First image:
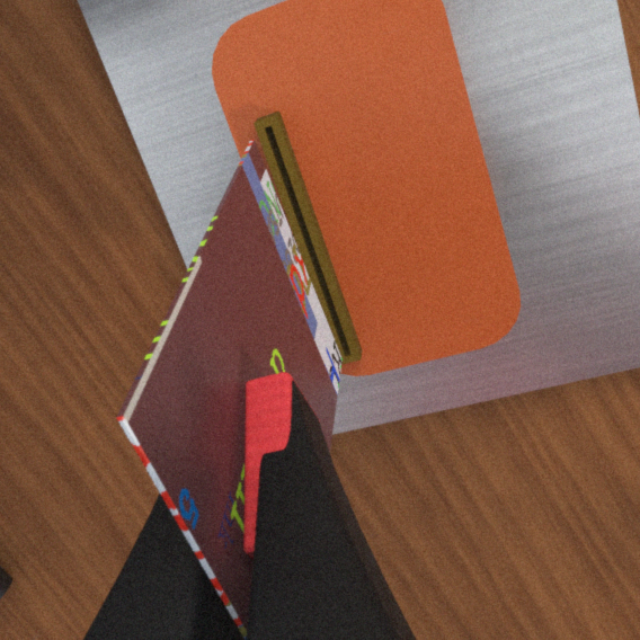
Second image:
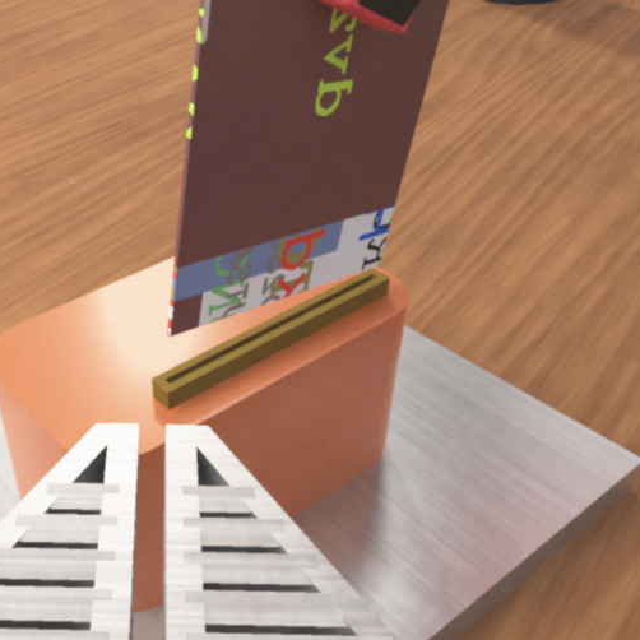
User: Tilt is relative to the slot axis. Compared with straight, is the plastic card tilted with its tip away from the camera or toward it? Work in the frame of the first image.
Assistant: It's tilted with its tip toward the camera.
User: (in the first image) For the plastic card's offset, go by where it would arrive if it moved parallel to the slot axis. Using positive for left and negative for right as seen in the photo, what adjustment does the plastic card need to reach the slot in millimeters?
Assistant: -1 mm
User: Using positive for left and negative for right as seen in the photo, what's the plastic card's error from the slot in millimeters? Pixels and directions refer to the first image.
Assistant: +1 mm
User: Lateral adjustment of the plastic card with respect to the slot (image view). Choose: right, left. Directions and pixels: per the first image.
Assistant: Right
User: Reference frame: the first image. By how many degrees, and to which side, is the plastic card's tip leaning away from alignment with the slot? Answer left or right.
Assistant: 3.0 degrees, left
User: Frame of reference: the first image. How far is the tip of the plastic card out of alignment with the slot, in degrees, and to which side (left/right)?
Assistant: 3.0 degrees, left
